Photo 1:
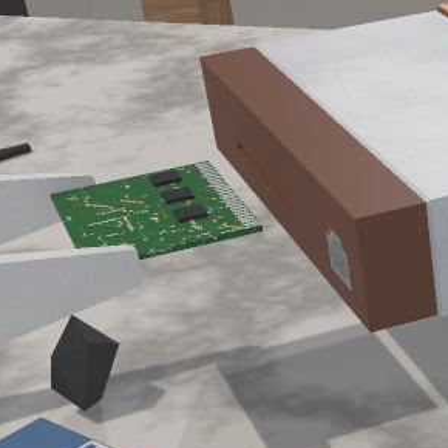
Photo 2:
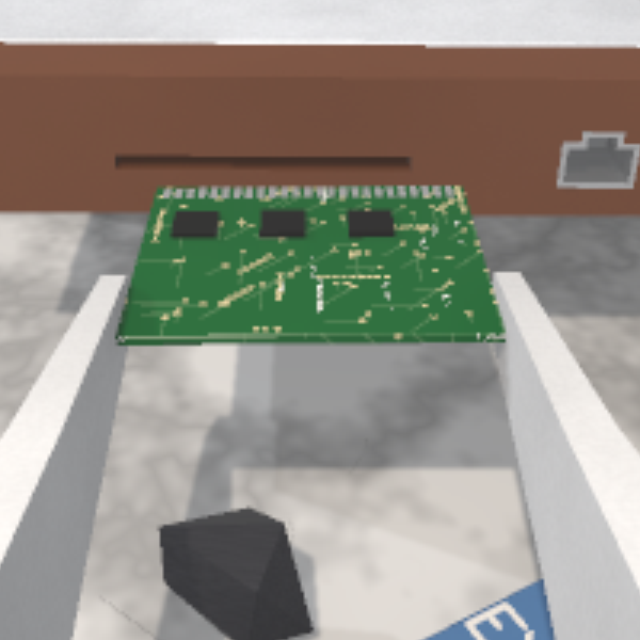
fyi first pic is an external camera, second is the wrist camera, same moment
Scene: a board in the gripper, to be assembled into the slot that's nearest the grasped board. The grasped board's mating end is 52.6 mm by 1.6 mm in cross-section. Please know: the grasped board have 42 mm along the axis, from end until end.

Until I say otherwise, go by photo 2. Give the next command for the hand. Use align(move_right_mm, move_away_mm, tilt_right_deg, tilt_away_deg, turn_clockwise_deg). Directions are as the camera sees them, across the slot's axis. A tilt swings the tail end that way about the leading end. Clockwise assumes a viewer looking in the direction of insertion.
align(-8.4, 0.5, 0, 0, 1)
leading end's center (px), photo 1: (234, 193)
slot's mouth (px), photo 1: (264, 175)
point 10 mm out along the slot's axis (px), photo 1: (227, 183)
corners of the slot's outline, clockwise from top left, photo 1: (236, 139), (293, 204), (295, 215), (238, 149)
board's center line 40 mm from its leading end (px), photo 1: (76, 228)
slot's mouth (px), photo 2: (263, 163)
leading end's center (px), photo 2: (309, 190)
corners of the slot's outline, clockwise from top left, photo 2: (114, 155), (411, 157), (410, 171), (116, 169)
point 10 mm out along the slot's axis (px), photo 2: (261, 189)
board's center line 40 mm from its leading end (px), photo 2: (310, 330)
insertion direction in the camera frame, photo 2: [0.00, -0.48, 0.88]
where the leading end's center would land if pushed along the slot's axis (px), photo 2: (309, 162)
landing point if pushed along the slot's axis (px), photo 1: (273, 185)
